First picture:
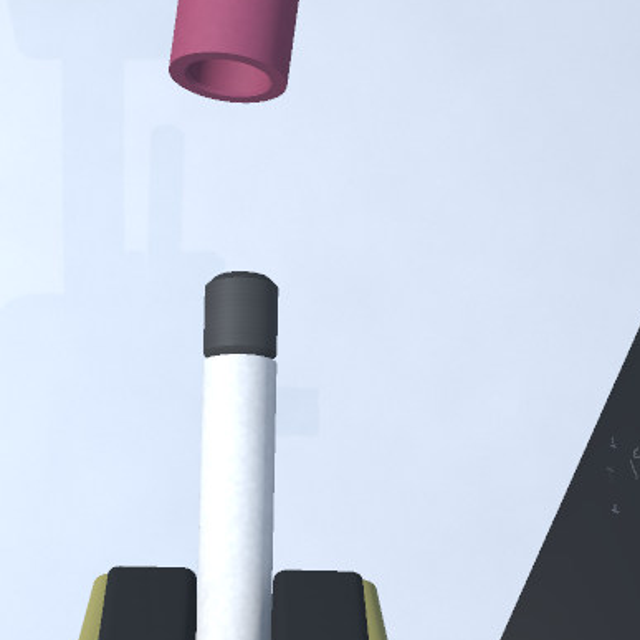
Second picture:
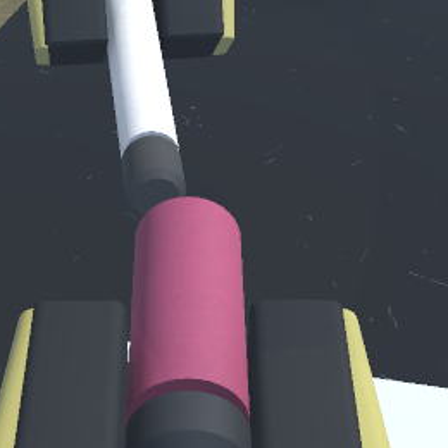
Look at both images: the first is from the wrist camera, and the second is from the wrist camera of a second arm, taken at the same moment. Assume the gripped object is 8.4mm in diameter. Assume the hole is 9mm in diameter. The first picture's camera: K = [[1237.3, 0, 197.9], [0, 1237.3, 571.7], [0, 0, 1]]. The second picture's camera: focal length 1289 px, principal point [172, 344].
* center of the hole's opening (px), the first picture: [227, 78]
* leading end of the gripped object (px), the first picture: [241, 279]
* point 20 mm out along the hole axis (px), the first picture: [202, 260]
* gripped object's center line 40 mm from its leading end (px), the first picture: [233, 628]
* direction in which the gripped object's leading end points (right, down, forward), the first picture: [0.02, -1.00, 0.06]
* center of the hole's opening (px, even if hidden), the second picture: [187, 240]
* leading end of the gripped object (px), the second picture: [156, 196]
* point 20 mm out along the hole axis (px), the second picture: [187, 151]
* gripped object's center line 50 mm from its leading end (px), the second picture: [127, 11]
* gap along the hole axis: 20 mm
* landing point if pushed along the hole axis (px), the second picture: [153, 286]
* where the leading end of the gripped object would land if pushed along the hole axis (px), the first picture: [265, 109]
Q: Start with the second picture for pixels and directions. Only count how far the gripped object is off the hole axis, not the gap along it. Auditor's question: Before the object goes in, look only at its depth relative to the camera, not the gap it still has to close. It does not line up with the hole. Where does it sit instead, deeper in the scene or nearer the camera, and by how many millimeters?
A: Deeper in the scene, 7 mm
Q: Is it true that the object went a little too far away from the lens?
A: Yes
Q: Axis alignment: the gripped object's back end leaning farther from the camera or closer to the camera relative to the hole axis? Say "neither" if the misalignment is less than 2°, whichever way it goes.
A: closer
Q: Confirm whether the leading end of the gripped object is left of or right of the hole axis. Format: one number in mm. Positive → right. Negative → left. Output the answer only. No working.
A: -4
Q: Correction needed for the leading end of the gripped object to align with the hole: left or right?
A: right
